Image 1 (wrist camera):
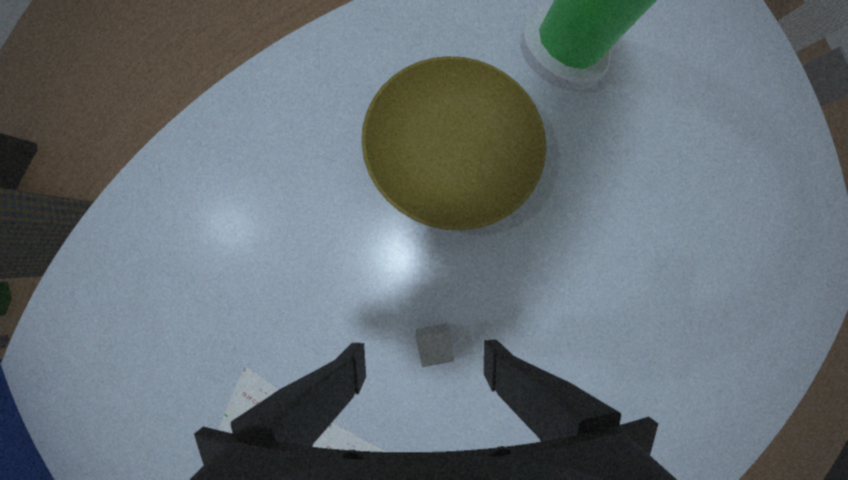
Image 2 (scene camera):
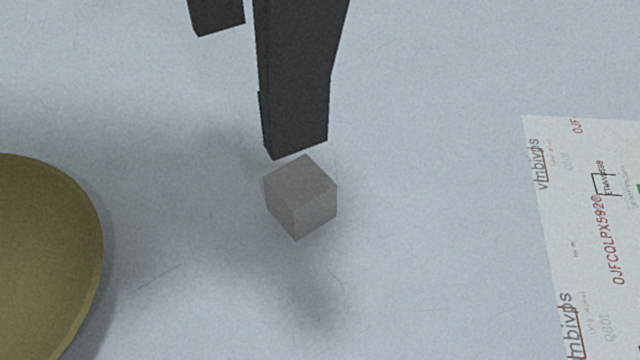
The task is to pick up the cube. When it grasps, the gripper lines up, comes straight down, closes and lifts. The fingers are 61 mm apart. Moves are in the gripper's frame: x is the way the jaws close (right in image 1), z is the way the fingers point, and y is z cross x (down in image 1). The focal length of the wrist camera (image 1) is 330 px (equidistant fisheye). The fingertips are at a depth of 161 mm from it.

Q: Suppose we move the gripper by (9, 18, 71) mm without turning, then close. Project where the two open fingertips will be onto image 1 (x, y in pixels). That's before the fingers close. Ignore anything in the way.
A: (395, 350) and (478, 348)

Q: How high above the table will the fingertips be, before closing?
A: 28 mm

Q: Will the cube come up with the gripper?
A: No

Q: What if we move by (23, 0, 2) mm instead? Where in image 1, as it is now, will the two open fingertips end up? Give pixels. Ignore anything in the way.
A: (409, 358) and (524, 352)

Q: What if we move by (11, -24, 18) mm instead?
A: (388, 309) and (497, 306)
